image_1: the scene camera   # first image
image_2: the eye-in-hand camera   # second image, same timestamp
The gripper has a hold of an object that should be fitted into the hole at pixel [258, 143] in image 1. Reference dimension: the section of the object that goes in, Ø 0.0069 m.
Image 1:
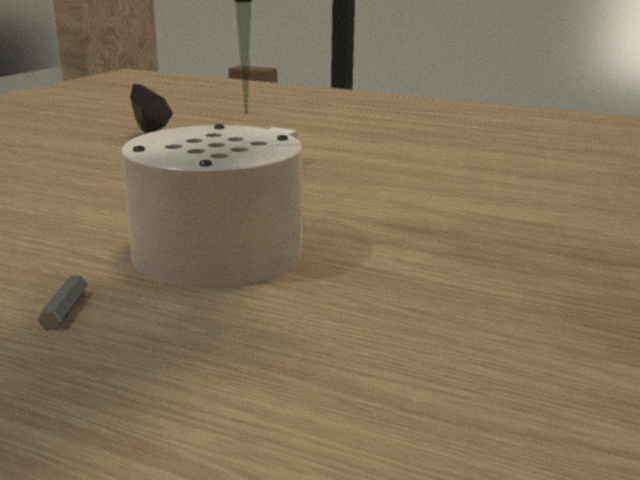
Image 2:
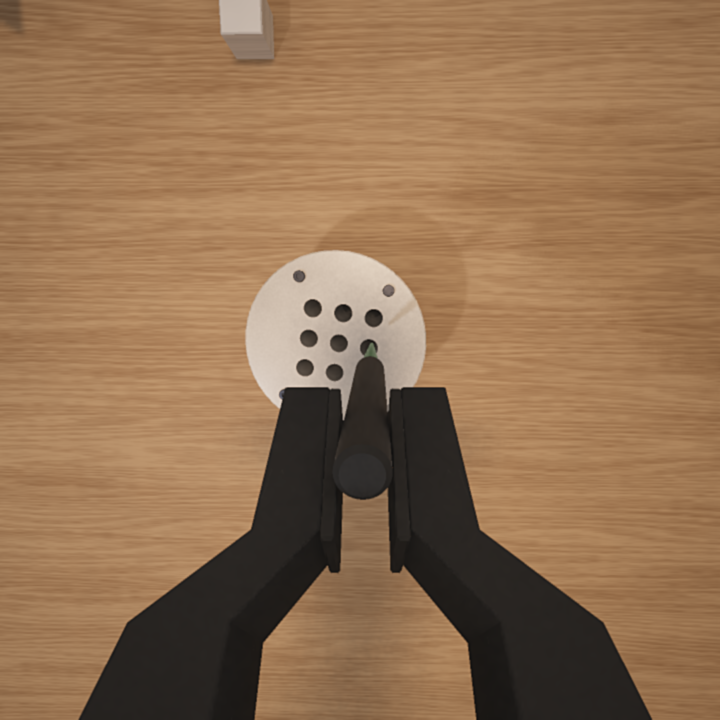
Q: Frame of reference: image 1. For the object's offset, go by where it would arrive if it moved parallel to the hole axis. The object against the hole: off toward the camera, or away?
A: toward the camera
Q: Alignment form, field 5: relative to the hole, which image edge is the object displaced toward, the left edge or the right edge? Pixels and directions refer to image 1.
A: Left edge
